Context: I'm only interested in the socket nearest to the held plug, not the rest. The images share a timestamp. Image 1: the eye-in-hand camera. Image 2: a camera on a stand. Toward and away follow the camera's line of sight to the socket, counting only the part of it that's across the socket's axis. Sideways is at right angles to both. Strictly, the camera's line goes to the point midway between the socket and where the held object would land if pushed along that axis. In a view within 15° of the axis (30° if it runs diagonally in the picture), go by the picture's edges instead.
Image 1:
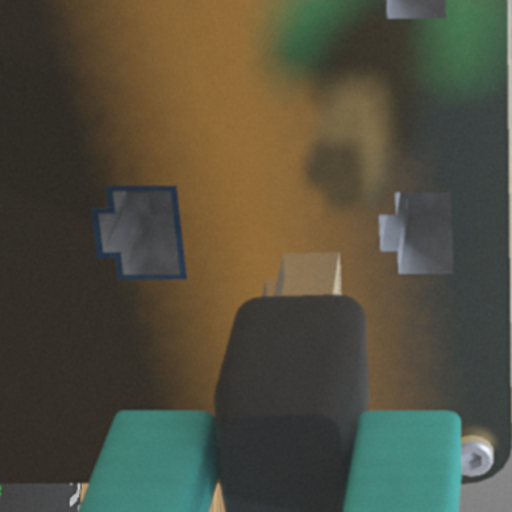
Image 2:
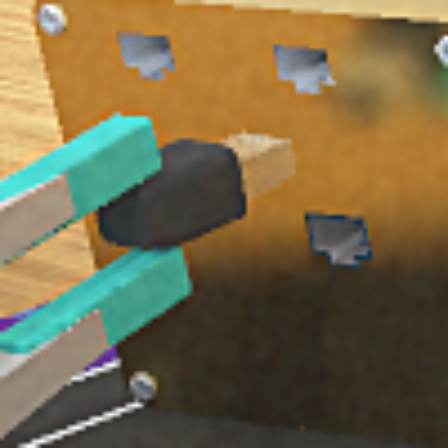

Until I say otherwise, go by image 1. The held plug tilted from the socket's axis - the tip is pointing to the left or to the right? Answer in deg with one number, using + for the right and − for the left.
-2

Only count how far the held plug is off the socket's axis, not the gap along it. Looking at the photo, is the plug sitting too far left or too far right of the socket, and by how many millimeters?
Too far left, 12 mm

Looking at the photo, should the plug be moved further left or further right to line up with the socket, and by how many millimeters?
Further right, 12 mm

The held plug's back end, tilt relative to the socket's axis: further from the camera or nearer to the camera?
nearer

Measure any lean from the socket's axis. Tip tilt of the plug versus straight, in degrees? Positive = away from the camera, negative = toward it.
+8°
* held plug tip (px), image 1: (313,296)
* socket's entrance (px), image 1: (424,233)
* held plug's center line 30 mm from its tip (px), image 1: (290,430)
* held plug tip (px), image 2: (270,152)
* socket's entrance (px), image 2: (302,64)
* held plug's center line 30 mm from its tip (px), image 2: (153,203)
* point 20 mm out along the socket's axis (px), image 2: (239,102)
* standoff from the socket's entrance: 14 mm
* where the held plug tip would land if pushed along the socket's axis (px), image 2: (314,124)
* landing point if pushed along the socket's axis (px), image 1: (328,232)

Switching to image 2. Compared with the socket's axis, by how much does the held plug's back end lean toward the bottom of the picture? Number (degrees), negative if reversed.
-7
